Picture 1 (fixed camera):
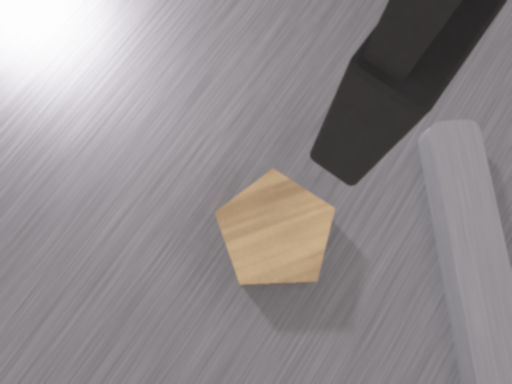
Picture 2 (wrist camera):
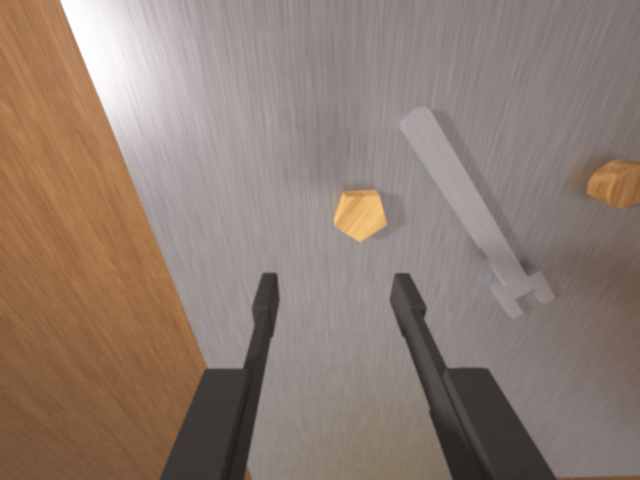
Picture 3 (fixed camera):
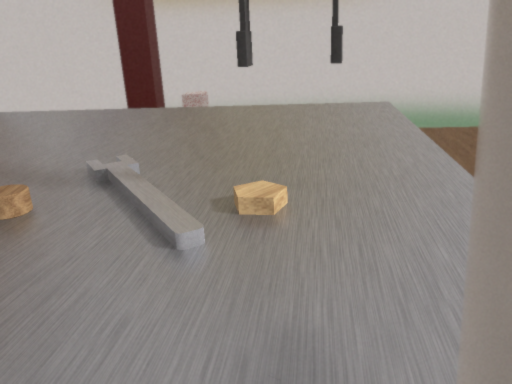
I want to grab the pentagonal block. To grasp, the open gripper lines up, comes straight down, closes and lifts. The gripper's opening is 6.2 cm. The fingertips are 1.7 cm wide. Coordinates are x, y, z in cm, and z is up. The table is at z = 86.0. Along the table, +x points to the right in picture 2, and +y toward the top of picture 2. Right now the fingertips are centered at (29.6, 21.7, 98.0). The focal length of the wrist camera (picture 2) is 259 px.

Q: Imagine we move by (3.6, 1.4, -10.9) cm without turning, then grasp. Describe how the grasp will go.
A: It's held firmly, and lifts cleanly.

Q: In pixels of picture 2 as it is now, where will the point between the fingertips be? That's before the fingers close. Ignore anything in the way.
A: (368, 195)

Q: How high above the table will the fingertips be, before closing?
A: 1.0 cm

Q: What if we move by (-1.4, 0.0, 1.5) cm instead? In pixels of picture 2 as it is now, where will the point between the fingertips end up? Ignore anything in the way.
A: (308, 306)

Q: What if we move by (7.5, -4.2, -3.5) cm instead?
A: (431, 300)

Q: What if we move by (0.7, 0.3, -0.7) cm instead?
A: (346, 275)

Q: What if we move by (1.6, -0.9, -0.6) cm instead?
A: (361, 293)
